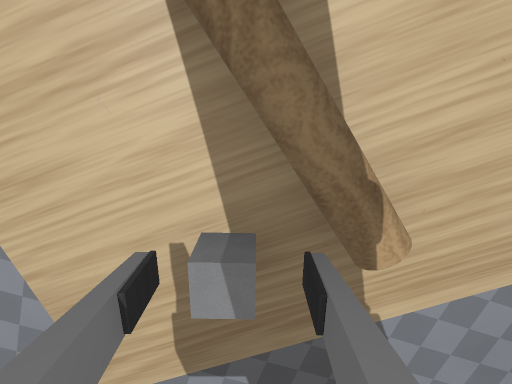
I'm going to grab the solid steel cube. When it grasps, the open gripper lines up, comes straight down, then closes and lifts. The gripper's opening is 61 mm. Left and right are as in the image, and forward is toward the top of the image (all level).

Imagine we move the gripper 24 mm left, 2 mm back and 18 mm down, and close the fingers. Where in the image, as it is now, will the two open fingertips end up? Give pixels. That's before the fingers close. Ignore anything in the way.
(123, 249) and (247, 250)

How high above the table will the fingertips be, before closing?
9 mm

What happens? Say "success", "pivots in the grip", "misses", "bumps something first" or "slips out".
bumps something first

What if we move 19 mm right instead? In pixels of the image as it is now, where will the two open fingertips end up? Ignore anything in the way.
(203, 266) and (347, 267)
